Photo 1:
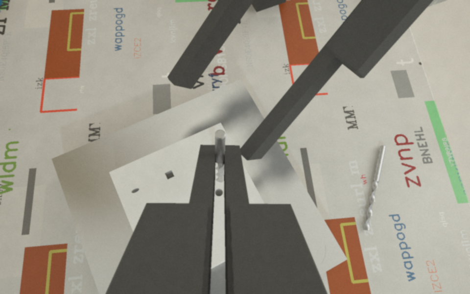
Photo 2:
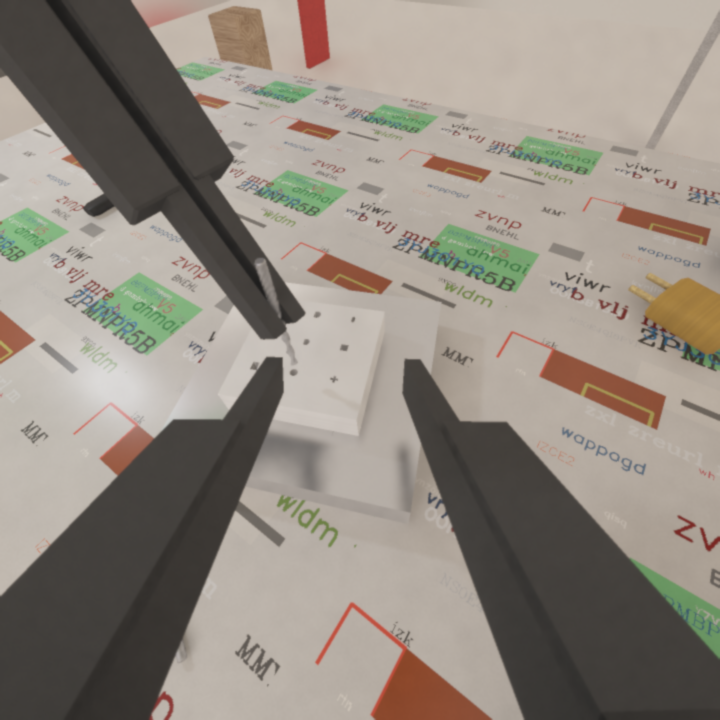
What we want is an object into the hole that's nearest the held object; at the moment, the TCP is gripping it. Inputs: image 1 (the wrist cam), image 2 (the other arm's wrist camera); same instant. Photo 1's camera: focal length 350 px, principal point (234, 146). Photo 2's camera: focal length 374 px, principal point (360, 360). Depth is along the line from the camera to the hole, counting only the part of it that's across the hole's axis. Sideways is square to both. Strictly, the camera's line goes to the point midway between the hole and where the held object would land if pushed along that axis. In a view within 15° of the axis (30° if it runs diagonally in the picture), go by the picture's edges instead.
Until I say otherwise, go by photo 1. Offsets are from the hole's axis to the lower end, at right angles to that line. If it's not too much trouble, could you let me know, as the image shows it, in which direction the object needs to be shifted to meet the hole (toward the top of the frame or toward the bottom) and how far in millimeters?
Toward the bottom of the frame, 4 mm

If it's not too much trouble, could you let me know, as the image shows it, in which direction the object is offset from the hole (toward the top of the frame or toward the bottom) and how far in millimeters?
Toward the top of the frame, 4 mm

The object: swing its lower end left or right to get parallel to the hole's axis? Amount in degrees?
0°
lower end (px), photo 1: (219, 180)
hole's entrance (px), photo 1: (219, 192)
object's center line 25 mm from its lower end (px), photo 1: (219, 165)
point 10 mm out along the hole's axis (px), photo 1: (219, 187)
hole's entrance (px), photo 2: (293, 372)
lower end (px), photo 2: (294, 363)
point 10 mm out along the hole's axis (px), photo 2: (289, 360)
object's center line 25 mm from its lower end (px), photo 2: (282, 328)
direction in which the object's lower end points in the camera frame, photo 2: [0.05, 0.58, 0.81]
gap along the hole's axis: 11 mm
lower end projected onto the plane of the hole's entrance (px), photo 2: (298, 376)
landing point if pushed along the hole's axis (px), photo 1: (219, 185)

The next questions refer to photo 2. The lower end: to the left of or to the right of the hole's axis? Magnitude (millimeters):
2 mm right
